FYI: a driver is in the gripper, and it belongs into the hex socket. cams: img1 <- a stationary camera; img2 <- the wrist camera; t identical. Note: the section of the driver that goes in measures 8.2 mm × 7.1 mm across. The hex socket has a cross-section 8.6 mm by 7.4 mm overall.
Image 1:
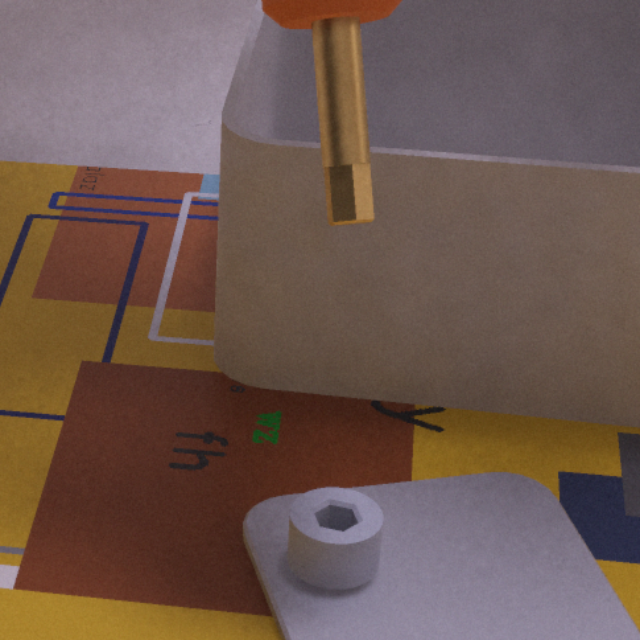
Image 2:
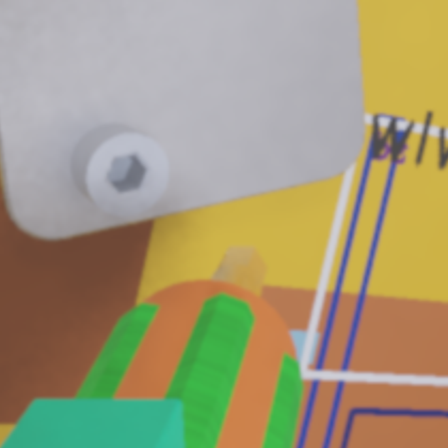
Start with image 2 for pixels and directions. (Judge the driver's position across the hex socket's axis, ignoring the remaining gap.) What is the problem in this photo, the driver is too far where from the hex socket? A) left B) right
A

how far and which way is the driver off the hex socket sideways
2.5 mm left

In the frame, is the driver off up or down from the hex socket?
down

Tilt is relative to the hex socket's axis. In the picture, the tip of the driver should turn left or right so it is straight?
left
